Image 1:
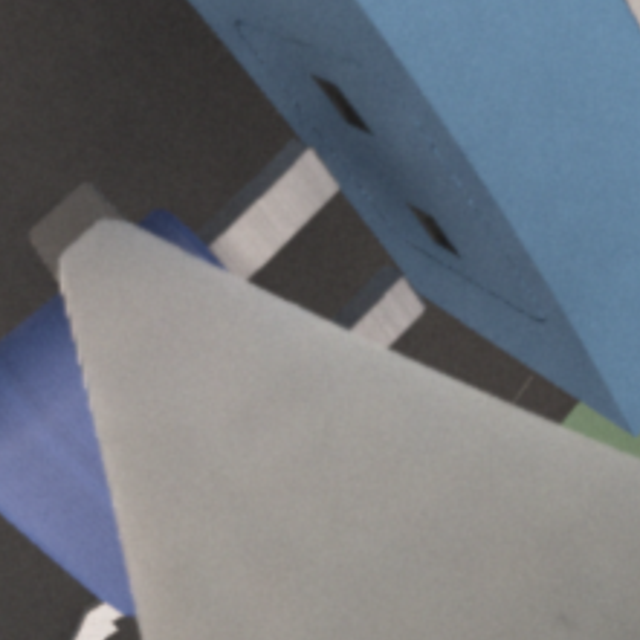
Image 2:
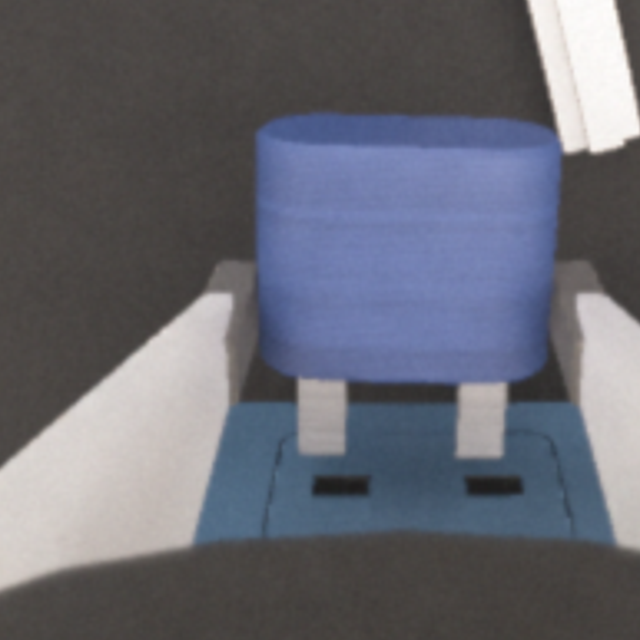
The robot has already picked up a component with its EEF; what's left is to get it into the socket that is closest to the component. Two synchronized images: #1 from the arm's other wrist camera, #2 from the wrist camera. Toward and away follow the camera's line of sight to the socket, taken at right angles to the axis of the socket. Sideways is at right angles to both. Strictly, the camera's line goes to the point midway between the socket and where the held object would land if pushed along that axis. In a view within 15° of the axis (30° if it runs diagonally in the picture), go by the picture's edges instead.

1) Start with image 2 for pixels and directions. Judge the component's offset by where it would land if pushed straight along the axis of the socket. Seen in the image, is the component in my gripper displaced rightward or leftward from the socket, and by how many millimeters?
Leftward, 2.5 mm
